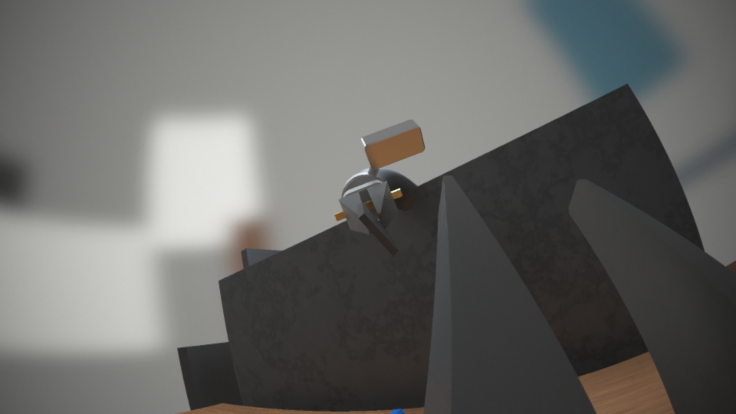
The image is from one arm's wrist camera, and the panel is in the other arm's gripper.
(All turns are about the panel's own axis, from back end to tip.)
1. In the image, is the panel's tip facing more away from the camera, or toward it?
toward
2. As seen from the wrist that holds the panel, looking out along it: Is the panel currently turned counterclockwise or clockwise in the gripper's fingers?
clockwise
